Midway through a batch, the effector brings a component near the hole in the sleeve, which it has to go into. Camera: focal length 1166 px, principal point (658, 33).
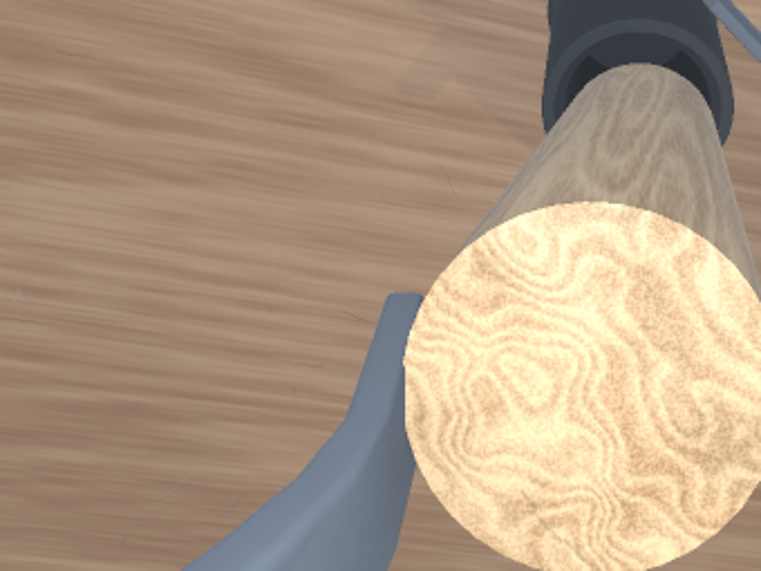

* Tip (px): (639, 140)
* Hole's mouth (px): (638, 110)
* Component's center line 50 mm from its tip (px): (630, 190)
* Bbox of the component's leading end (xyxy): [563, 63, 716, 215]
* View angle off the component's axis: 8°
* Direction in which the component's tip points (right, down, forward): [0.01, -0.05, 1.00]
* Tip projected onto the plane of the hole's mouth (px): (638, 110)
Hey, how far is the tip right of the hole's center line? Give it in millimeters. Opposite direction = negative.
0
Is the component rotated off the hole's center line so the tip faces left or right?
Right
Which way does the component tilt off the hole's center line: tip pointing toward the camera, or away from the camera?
Away
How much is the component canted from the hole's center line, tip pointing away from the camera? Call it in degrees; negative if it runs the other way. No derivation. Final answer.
18
